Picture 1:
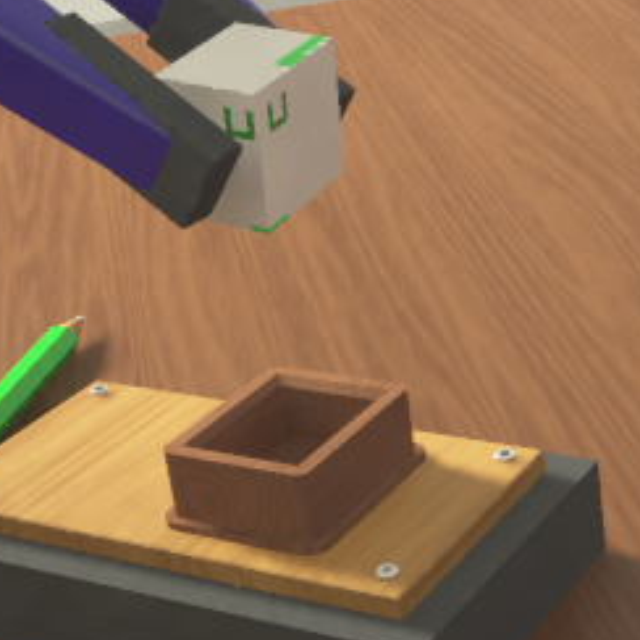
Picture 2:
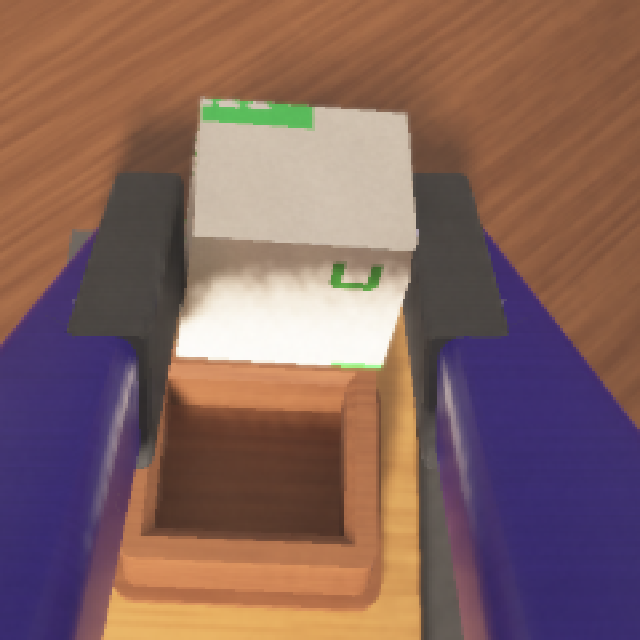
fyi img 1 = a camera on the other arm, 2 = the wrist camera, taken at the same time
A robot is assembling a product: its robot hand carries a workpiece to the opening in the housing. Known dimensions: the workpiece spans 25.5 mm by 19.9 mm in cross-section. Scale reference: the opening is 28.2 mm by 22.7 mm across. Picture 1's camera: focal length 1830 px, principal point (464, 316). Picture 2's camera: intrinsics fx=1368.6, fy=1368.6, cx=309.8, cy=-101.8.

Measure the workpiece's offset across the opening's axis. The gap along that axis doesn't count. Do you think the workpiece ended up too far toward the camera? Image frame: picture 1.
Yes
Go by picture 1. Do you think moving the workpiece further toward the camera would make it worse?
Yes
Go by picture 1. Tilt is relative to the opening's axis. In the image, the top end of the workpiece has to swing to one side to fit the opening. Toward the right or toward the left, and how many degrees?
Toward the left, 3°
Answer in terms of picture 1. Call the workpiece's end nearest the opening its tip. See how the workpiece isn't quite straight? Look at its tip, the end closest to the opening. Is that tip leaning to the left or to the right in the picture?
Left
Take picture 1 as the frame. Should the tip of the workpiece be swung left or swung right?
It should be swung right.
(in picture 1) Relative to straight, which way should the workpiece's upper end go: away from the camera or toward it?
Its upper end should go away from the camera.
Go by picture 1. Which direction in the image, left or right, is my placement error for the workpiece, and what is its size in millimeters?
Right, 1.6 mm
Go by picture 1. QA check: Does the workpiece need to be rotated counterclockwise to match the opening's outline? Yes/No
No
